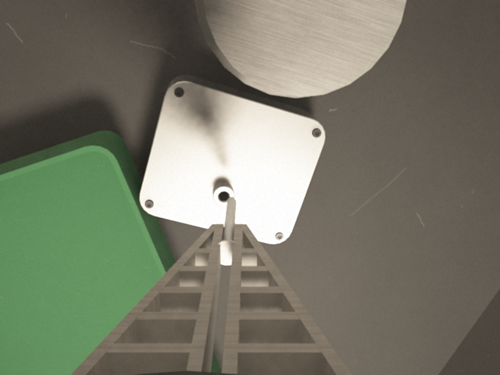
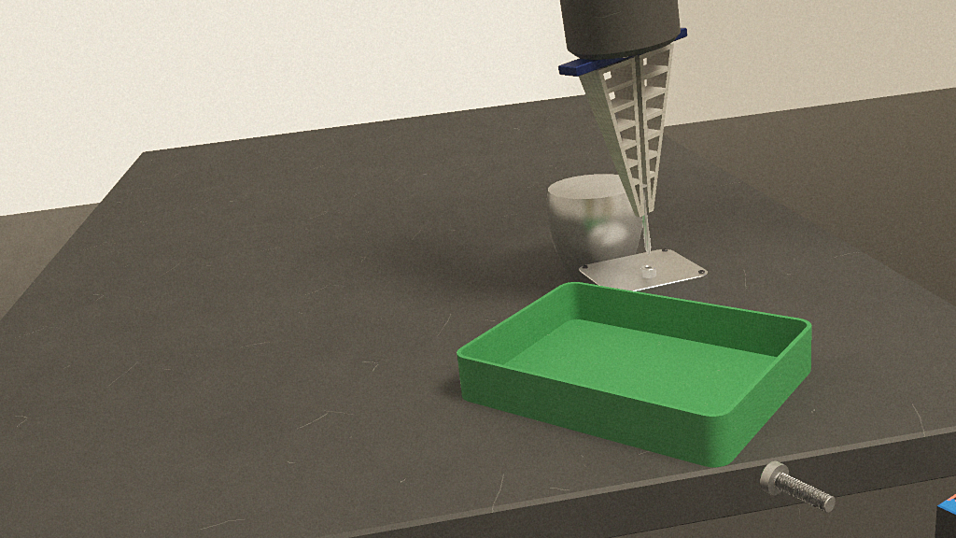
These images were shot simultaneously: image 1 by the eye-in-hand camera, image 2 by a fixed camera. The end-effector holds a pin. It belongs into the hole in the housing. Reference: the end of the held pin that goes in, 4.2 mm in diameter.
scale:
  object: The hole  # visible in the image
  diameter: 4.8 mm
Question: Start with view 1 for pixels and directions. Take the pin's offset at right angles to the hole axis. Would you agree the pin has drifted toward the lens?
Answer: Yes

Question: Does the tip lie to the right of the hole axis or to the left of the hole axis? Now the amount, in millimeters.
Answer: right, 3.7 mm

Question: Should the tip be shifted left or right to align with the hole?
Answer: left

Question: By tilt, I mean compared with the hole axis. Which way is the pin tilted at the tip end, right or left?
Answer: Right

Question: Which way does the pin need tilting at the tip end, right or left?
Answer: Left
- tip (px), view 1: (232, 196)
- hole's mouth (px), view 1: (223, 196)
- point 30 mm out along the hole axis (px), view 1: (227, 223)
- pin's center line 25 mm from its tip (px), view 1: (230, 219)
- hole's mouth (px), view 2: (648, 267)
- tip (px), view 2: (649, 255)
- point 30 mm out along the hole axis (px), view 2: (646, 225)
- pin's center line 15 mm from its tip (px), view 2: (646, 235)
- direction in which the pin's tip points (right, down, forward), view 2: [0.18, 0.90, 0.40]
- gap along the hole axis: 6.8 mm
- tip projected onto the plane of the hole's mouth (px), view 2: (649, 265)
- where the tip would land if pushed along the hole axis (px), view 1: (231, 191)
